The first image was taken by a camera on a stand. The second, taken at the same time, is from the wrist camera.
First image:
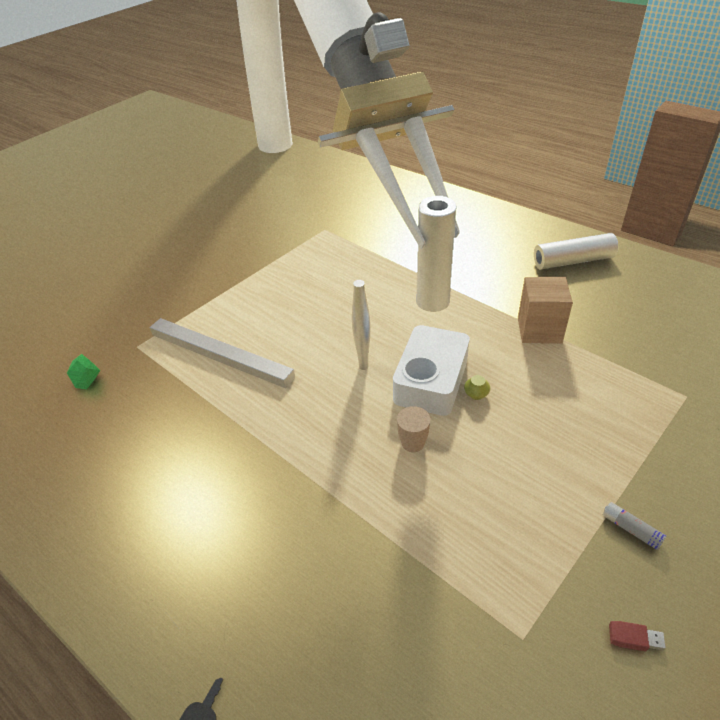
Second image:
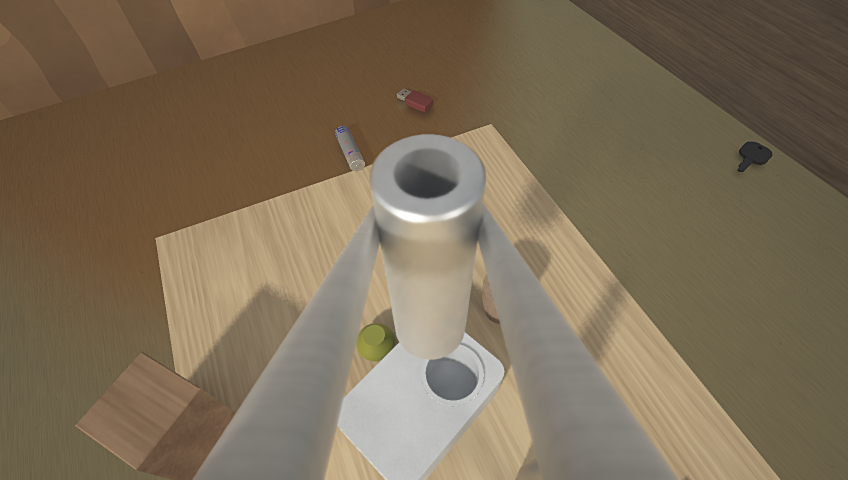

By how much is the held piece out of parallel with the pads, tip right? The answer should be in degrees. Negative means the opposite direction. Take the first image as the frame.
0
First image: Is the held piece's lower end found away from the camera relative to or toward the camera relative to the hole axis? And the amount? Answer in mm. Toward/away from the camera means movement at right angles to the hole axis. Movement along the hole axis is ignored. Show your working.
The first image: tip at (432, 301), hole at (420, 368)
The second image: tip at (430, 325), hole at (452, 373)
Let g be the gap along the axis, d the offset away from the first image's camera, and s the offset to the right in the first image
s ≈ 9.2 mm
In the first image it looks 64.6 mm out along the axis: 0.71 g + 0.71 d - 0.01 s = 64.6
In the second image it looks 19.6 mm out along the axis: 0.31 g - 0.88 d + 0.35 s = 19.6
Solving: g = 81.1 mm, d = 10.0 mm
So: Away, 10.0 mm
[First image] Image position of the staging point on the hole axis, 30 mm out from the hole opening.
(421, 347)
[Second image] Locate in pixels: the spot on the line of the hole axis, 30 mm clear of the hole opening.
(454, 355)
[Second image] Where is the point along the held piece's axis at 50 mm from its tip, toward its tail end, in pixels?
(429, 270)
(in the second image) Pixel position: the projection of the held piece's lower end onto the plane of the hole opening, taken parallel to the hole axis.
(431, 380)
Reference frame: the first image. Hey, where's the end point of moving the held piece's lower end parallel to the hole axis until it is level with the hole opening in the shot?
(430, 362)
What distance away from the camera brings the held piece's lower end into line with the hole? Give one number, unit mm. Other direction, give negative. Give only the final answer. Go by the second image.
5.2
